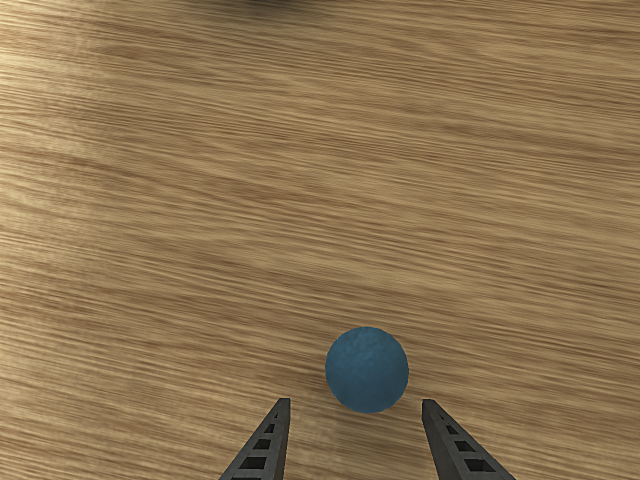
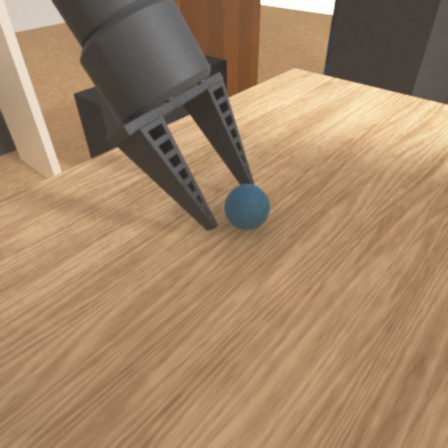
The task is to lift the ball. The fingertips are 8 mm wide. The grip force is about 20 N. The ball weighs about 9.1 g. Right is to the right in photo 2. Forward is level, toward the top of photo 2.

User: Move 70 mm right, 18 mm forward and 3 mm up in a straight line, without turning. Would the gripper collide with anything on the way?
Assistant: Yes
